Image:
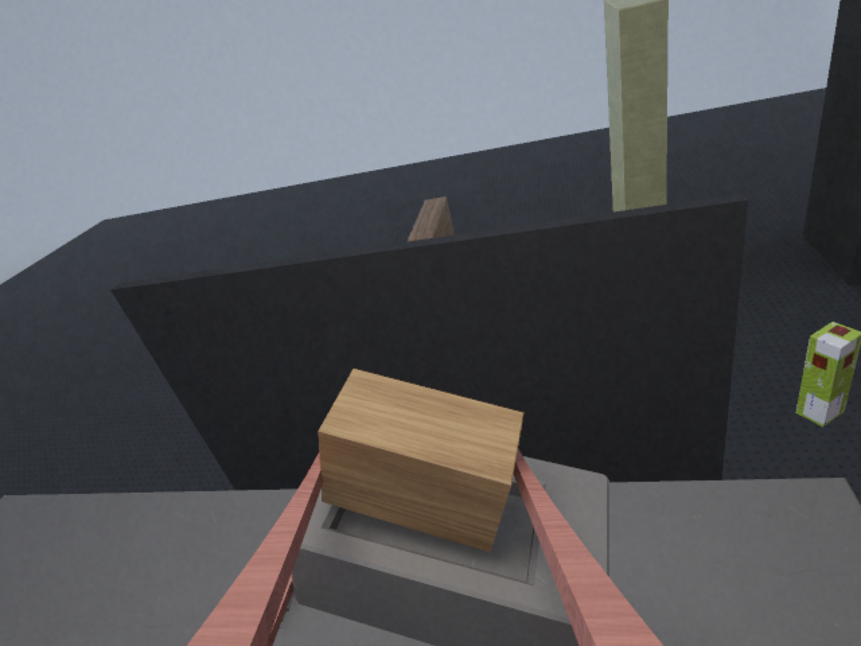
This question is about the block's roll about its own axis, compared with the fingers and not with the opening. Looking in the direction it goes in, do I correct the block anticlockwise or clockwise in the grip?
anticlockwise
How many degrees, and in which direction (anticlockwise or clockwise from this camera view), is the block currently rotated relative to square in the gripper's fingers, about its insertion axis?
16°, clockwise
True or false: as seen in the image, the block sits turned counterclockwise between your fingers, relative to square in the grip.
False
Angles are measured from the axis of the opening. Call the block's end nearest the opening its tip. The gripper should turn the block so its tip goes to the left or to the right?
So the tip goes to the right.
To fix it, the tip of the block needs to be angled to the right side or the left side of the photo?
It needs to be angled to the right side.
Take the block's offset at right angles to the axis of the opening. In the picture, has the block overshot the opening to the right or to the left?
It has overshot to the left.
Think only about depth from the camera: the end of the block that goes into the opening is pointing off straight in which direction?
Away from the camera
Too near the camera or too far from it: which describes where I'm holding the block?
Too far from it.
